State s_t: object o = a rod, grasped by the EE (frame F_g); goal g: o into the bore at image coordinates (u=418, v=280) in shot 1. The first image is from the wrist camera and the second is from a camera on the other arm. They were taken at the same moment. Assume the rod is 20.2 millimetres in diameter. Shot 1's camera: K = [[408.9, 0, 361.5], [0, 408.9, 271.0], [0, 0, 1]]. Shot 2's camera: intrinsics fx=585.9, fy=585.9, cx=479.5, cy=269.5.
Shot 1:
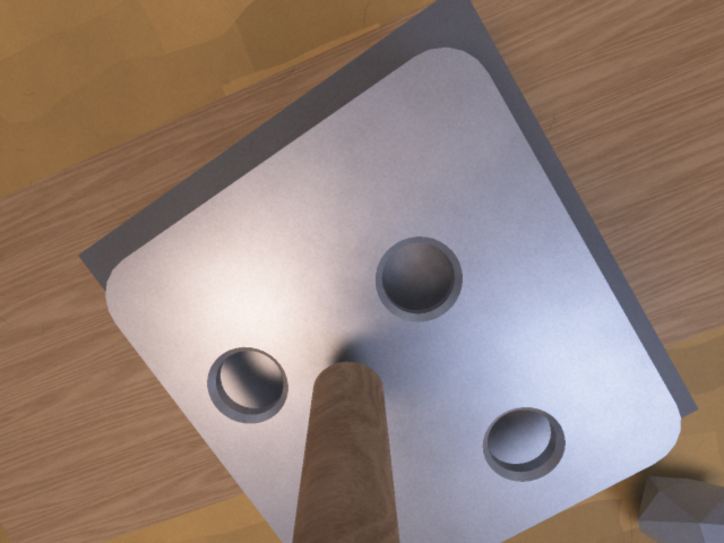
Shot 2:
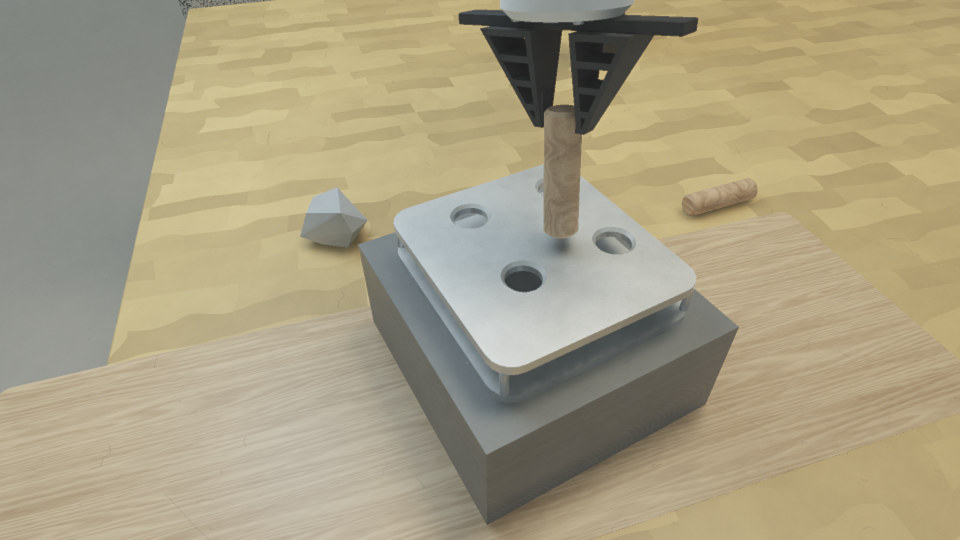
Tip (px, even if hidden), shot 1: (348, 386)
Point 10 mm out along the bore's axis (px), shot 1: (422, 287)
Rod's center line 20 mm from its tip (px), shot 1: (347, 439)
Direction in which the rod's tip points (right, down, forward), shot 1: [-0.02, -0.39, 0.92]
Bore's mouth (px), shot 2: (523, 276)
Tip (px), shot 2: (560, 232)
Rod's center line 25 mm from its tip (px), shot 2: (561, 192)
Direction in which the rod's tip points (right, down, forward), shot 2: [0.05, 0.87, 0.49]
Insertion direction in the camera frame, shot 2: [0.01, 0.73, 0.68]
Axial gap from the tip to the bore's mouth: 8.0 mm
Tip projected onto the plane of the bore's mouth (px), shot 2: (559, 242)
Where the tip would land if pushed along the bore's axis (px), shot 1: (350, 374)

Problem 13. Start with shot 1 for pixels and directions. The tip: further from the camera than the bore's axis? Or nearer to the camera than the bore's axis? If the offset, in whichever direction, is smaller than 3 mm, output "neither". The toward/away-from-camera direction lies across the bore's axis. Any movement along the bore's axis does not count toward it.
Further

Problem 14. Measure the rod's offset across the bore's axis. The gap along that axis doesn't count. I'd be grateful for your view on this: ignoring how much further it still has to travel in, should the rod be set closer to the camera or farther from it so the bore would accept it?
closer

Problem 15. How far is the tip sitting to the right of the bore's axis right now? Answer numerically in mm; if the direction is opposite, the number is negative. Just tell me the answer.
-22.7

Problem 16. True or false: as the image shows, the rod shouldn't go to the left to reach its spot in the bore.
True

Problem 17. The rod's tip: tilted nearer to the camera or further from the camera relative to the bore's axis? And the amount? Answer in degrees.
13 degrees nearer

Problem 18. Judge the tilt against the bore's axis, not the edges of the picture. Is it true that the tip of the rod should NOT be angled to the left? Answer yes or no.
yes

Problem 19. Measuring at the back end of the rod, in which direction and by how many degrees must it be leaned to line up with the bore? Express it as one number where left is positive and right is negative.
+2°

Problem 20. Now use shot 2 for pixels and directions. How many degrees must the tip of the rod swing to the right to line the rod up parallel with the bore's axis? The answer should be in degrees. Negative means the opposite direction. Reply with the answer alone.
-4

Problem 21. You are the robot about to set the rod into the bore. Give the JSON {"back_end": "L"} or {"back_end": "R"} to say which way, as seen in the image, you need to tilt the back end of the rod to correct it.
{"back_end": "R"}

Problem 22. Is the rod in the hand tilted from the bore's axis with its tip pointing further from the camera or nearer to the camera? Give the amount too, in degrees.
13 degrees nearer
